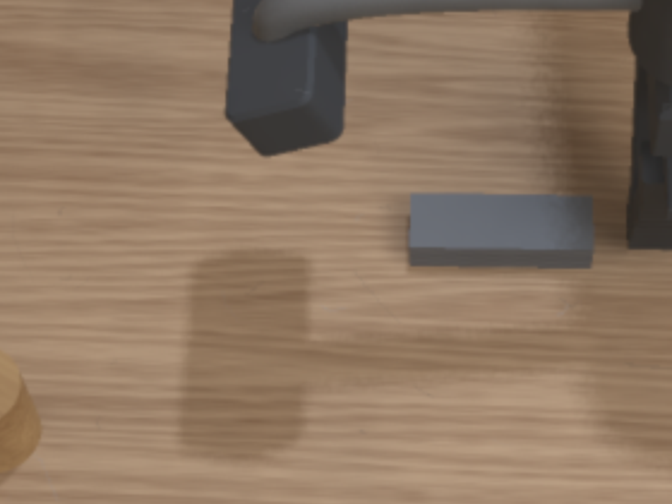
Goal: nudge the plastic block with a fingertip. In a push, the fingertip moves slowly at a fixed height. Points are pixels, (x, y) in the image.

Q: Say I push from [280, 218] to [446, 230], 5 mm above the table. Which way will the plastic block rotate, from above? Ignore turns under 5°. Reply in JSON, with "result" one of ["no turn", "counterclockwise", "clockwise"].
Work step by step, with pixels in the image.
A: In the image, it goes mostly right.
The center of mass is at [501, 230].
The push's line passes through the center of mass.
Pushing right, through the center of mass, slides it with almost no turn.
Answer: {"result": "no turn"}
